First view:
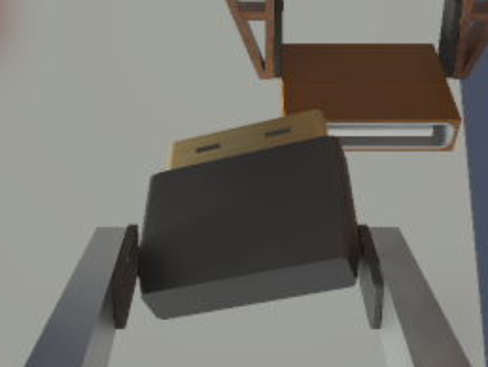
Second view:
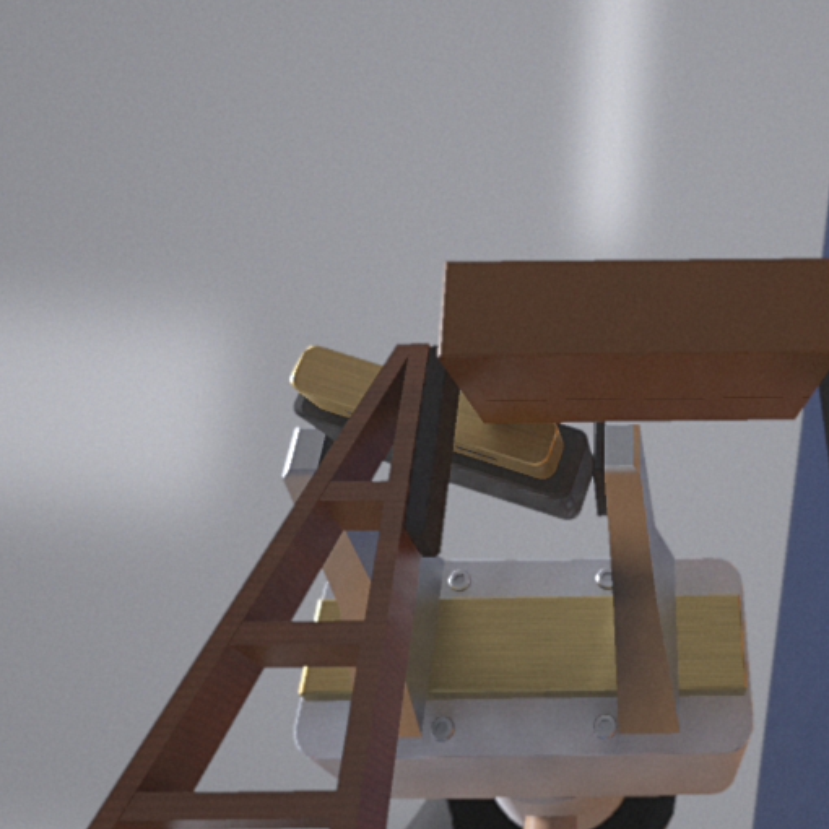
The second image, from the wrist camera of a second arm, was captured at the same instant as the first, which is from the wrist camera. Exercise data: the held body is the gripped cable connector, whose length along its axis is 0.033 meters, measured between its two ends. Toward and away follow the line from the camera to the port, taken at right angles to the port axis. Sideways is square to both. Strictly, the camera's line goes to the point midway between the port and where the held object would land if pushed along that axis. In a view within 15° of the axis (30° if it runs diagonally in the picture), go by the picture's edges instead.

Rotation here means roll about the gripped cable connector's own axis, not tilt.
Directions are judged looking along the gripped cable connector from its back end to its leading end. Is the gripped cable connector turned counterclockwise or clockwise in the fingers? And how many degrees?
18.3 deg counterclockwise
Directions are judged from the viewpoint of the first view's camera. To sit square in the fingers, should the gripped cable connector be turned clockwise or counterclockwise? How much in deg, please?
18.3 deg clockwise
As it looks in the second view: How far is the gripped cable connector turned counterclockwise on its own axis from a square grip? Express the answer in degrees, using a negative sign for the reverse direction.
-18.3
